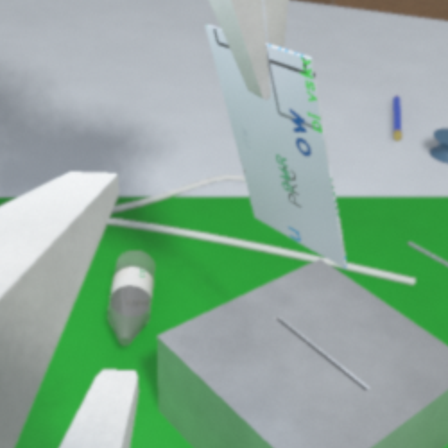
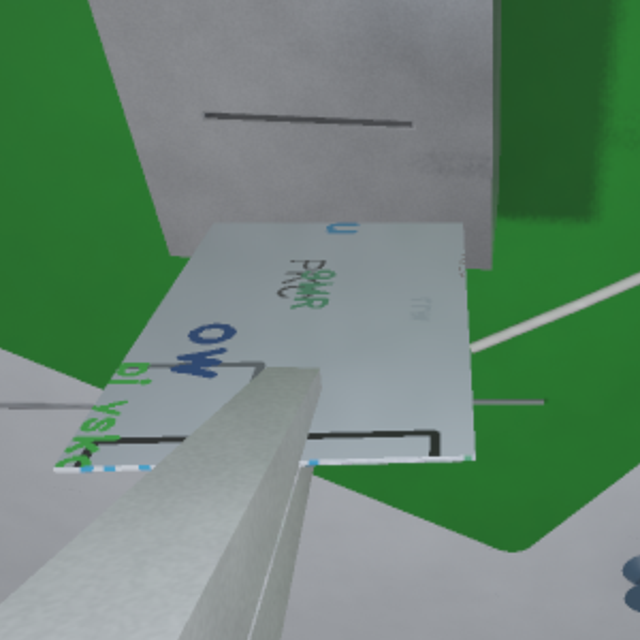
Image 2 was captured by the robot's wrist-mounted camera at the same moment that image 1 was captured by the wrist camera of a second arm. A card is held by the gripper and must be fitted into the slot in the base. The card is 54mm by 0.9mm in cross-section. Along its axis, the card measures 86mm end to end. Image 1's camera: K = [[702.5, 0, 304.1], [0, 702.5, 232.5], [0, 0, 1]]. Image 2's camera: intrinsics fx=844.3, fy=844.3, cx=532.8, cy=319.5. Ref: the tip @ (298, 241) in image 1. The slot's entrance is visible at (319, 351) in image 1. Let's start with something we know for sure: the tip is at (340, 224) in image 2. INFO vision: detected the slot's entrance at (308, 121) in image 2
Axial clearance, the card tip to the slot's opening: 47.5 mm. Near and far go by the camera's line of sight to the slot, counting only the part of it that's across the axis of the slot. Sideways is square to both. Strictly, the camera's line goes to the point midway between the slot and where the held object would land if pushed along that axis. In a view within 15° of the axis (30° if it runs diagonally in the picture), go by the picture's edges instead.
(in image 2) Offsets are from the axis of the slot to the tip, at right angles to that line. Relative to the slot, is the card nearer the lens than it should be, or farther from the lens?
Nearer
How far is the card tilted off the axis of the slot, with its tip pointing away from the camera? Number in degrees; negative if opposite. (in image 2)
+16
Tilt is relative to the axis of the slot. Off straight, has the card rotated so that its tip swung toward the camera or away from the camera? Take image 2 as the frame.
Away from the camera
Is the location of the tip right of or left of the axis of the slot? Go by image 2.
Right
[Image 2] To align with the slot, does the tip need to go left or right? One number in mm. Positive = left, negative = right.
+15.2
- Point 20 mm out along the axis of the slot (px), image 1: (325, 315)
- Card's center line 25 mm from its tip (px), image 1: (287, 191)
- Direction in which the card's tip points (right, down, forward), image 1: [0.16, 0.77, 0.62]
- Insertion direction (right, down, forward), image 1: [-0.10, 0.83, 0.55]
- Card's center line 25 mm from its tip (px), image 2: (326, 271)
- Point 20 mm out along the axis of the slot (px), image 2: (290, 161)
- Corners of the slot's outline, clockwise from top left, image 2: (205, 113), (409, 122), (410, 128), (207, 119)
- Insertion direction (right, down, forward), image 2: [0.02, -0.68, 0.74]
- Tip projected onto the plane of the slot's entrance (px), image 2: (374, 116)
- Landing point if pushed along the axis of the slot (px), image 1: (288, 331)
